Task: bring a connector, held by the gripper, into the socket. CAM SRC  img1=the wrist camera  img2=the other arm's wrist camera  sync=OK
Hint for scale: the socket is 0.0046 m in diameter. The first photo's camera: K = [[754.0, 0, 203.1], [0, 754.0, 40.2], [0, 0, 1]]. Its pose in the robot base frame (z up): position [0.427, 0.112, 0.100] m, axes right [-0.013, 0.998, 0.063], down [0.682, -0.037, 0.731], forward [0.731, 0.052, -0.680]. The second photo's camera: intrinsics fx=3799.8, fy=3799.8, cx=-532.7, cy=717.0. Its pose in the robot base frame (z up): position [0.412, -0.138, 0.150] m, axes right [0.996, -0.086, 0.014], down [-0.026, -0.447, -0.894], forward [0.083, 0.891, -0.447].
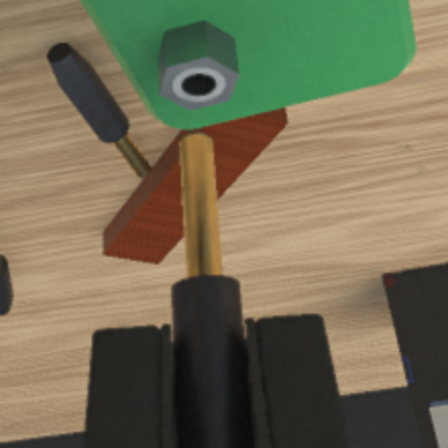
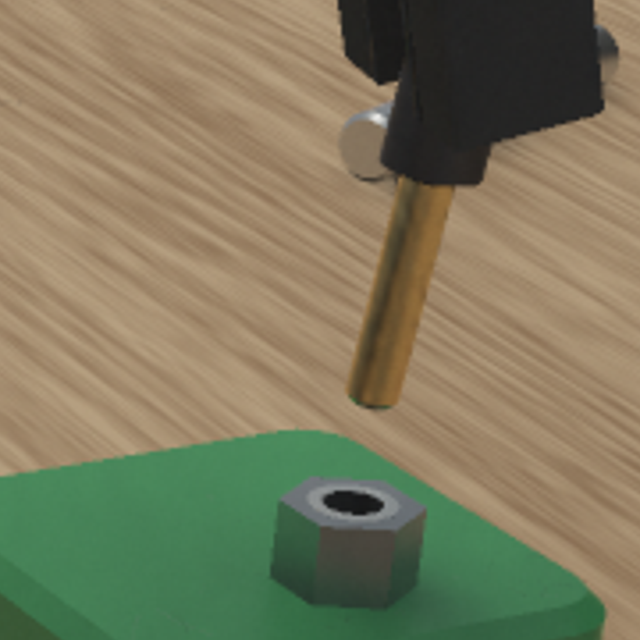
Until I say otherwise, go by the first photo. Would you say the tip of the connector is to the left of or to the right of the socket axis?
Left

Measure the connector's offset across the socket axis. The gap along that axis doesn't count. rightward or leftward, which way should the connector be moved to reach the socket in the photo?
rightward

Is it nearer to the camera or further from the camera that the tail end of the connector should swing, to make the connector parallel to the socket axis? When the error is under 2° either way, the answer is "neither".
Nearer

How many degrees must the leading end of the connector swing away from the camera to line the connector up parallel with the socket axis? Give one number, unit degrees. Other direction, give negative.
7

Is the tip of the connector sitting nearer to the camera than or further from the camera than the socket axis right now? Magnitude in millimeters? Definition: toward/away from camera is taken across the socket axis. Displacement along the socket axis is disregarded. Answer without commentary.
0 mm
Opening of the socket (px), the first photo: [198, 84]
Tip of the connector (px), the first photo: [195, 138]
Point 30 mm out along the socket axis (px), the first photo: [215, 310]
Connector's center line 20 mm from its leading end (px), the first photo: [206, 305]
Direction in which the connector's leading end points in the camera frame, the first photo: [-0.06, -0.81, 0.58]
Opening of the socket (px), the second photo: [352, 503]
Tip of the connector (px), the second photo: [369, 403]
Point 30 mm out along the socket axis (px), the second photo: [402, 116]
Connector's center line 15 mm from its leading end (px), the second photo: [420, 209]
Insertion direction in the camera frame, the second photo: [-0.01, 0.89, 0.45]
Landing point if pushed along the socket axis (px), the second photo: [356, 508]
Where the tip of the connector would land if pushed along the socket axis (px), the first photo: [192, 85]

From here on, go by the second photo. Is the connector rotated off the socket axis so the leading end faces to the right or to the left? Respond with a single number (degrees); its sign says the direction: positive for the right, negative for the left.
-7

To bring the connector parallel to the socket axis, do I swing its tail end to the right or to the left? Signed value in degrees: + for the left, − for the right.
7
